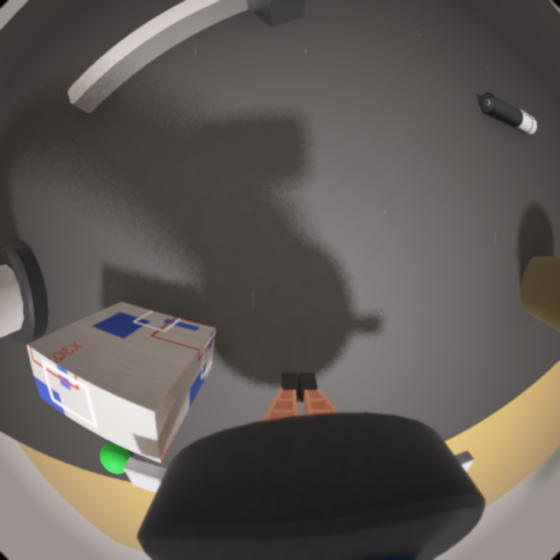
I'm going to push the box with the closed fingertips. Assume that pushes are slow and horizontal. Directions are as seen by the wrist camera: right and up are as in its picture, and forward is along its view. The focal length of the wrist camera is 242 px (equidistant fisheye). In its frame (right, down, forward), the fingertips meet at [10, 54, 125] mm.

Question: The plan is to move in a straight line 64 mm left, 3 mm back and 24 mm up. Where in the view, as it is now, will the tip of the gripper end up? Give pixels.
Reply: [180, 335]

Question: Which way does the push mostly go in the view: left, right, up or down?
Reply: left

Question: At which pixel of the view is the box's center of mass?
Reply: [130, 362]

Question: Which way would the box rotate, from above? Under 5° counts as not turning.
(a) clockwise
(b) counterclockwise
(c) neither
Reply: b
